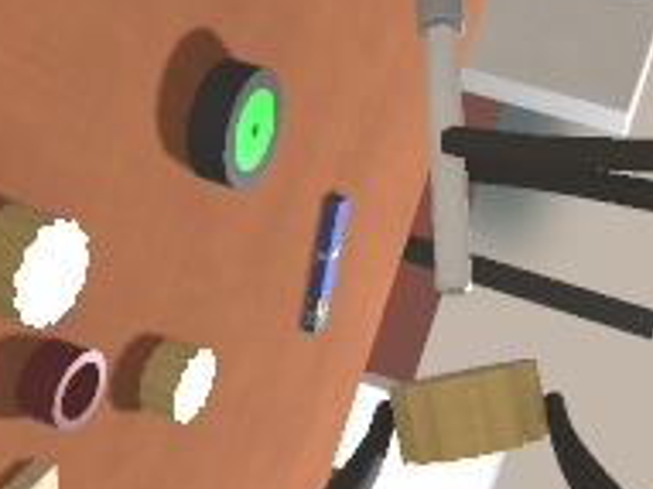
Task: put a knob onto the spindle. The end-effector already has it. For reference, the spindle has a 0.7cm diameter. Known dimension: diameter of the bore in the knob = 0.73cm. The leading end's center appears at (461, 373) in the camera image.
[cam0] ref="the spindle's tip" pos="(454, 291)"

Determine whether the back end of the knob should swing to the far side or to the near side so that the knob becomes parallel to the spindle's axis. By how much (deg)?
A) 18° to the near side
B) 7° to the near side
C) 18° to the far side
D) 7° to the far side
A
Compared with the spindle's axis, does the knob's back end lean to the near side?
No
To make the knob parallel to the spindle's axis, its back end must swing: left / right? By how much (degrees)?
Left, 8°
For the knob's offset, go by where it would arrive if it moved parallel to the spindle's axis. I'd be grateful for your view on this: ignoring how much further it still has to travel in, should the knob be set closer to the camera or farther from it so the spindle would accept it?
closer
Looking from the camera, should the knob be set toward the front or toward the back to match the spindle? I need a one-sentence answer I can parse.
It should be set toward the front.
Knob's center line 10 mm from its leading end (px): (471, 422)
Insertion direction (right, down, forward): [-0.04, -0.95, 0.29]
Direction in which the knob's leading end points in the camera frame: [-0.20, -0.98, 0.00]
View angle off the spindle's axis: 70°
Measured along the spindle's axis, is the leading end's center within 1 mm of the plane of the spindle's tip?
No
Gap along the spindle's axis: 14 mm
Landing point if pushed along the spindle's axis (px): (457, 306)
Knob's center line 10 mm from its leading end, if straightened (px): (463, 422)
